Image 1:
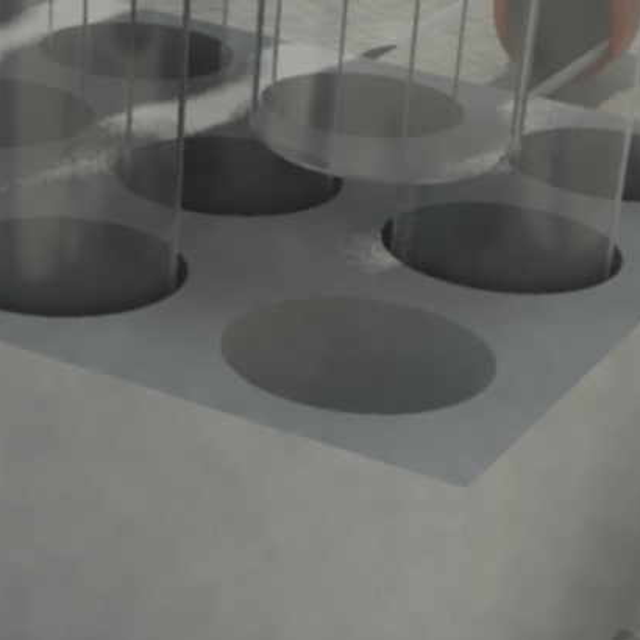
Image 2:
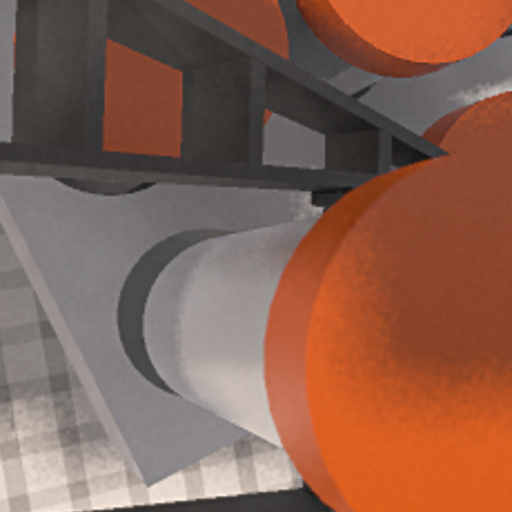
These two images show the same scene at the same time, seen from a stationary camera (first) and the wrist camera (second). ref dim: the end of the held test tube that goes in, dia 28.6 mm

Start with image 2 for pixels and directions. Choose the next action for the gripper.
It's lined up and straight, so push it straight in.
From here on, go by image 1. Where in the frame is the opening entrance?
x=358, y=352
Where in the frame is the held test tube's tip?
x=381, y=141
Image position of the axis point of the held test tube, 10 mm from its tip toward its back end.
x=390, y=51
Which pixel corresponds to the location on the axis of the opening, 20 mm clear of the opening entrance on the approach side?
x=374, y=186
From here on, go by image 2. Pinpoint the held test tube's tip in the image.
x=233, y=322
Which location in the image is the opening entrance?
x=207, y=313
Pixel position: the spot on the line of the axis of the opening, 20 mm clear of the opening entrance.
x=229, y=316
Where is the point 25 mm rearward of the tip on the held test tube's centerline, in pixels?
x=268, y=327
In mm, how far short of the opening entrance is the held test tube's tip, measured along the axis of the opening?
25 mm
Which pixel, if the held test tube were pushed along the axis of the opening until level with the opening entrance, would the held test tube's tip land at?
x=205, y=318
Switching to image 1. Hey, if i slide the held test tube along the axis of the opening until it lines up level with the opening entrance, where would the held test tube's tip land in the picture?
x=360, y=356
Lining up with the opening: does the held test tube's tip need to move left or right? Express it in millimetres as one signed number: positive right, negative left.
0
